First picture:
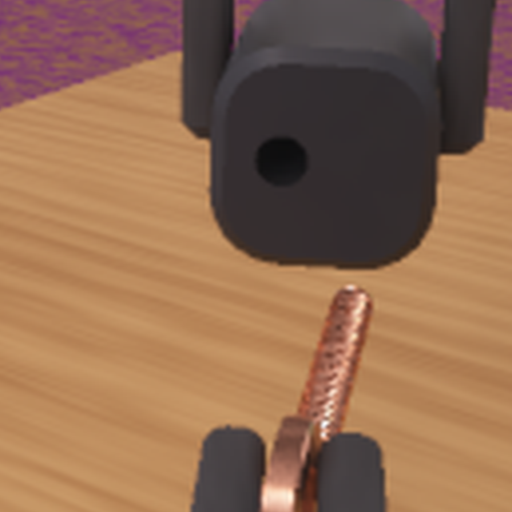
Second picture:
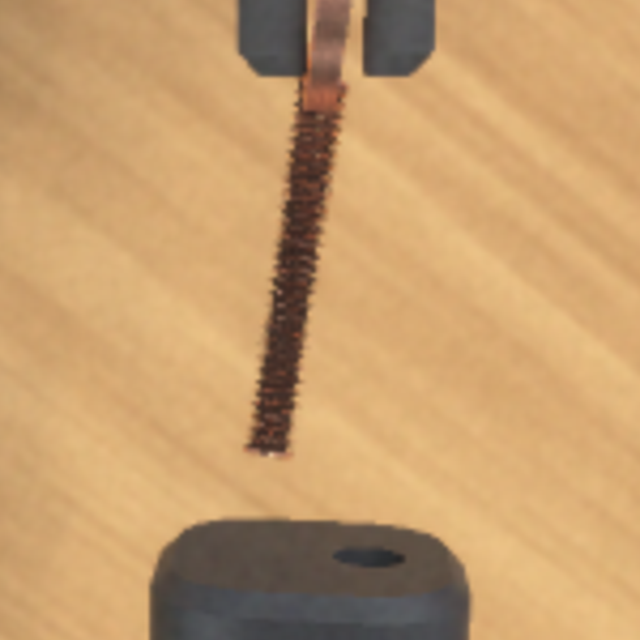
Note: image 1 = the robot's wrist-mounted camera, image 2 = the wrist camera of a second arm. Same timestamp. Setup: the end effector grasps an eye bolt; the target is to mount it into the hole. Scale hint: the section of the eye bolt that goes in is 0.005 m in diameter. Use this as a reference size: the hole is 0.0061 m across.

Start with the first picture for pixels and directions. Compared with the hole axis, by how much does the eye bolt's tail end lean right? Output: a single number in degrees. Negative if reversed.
-5

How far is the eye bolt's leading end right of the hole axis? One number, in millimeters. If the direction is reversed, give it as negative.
+10.5

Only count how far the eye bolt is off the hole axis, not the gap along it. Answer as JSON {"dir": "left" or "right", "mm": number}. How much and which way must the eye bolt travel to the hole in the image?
{"dir": "left", "mm": 10.5}

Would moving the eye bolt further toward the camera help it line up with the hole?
Yes

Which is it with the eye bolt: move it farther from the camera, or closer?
Move it closer to the camera, 13.9 mm.

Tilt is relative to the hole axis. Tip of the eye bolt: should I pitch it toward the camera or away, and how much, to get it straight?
Away, 10°

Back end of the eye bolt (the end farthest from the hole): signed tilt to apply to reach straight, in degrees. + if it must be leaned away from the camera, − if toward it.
-10°
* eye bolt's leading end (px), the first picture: (353, 303)
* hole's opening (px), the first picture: (281, 161)
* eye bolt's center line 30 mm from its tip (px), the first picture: (309, 455)
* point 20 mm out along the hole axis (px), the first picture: (268, 217)
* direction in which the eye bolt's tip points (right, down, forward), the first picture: [0.21, -0.43, 0.88]
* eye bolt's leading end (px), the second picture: (267, 455)
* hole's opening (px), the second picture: (368, 557)
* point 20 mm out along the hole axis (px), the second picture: (380, 322)
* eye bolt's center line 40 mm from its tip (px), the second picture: (332, 17)
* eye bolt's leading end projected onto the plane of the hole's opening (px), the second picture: (265, 509)
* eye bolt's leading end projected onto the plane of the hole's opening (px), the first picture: (354, 287)

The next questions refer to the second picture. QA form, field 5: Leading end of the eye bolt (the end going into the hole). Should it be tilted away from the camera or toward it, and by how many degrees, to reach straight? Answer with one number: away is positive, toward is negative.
9°

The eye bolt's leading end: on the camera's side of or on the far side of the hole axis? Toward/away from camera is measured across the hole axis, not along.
far side

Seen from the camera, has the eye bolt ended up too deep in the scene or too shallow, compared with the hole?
Too deep
